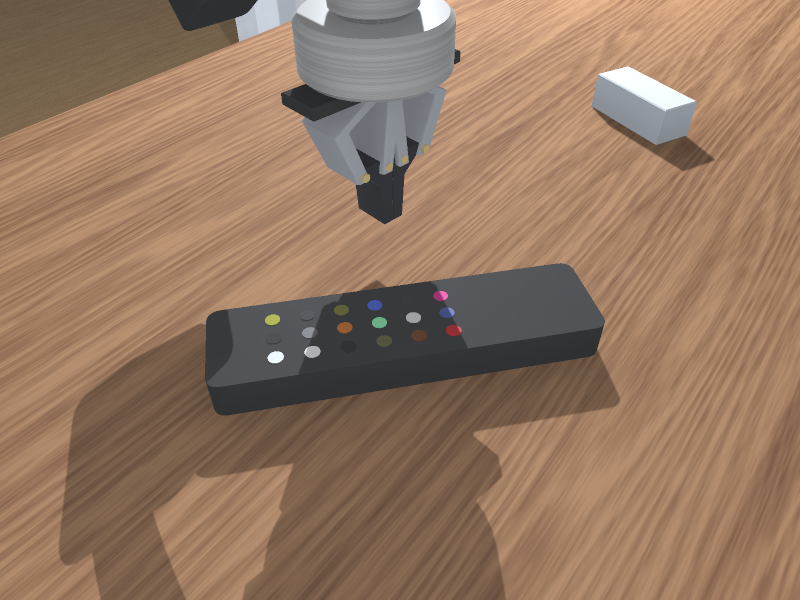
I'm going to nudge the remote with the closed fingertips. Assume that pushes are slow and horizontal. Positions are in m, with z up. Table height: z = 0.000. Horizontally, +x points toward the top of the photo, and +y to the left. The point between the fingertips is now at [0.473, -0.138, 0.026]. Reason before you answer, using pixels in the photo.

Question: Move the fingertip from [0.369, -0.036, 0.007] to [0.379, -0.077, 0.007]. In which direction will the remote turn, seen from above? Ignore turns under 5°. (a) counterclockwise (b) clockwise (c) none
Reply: Center of mass: [405, 333]
Path: [145, 383] to [241, 366]
The line of the push goes through the center of mass.
That leaves almost no lever to turn it.
Answer: c
